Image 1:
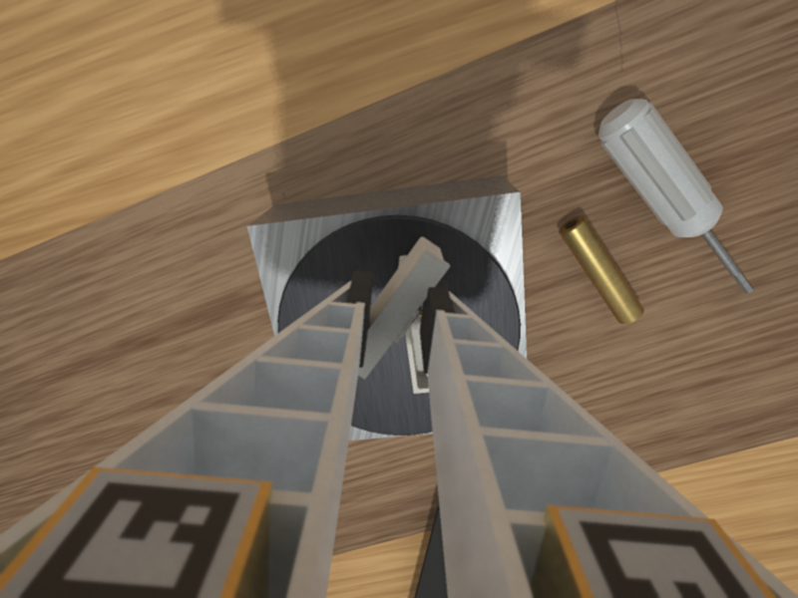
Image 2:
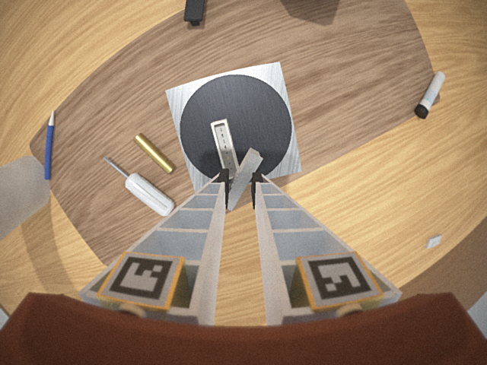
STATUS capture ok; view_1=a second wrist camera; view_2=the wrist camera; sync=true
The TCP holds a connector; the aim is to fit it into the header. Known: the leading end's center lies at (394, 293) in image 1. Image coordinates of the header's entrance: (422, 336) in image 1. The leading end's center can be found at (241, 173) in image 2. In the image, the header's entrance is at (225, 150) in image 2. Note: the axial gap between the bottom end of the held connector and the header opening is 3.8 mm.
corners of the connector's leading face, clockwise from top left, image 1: (421, 235), (441, 249), (369, 346), (350, 334)
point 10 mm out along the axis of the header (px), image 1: (422, 352)
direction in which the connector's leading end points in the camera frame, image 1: [0.00, -0.36, 0.93]
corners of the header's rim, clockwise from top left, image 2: (213, 125), (224, 122), (237, 175), (227, 177)
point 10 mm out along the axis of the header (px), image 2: (225, 153)
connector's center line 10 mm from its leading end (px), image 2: (241, 178)
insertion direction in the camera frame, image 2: [-0.04, -0.32, 0.95]
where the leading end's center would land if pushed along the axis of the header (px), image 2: (240, 171)
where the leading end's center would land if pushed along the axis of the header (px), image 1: (394, 288)

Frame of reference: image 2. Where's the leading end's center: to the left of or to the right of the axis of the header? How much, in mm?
right, 10.1 mm

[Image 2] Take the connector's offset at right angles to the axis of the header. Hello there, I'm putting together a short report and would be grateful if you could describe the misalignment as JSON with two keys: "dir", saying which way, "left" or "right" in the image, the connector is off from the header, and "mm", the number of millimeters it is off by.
{"dir": "right", "mm": 10.1}

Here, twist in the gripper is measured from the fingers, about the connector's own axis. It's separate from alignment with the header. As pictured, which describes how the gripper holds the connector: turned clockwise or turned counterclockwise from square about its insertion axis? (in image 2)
It's held turned clockwise from square.

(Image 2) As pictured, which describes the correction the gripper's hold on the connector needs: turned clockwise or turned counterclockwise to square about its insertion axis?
It needs to be turned counterclockwise.

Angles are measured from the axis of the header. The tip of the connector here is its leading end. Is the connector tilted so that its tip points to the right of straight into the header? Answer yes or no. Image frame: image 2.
yes

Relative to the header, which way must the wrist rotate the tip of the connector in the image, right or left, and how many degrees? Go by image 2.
Left, 2 degrees

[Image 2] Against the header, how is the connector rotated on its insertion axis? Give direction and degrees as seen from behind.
Clockwise 42°

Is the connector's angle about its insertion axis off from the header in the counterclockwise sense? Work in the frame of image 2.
No.

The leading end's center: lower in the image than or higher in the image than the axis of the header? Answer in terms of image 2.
lower

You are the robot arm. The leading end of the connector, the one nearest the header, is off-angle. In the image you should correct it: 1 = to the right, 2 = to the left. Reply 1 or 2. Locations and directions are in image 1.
1
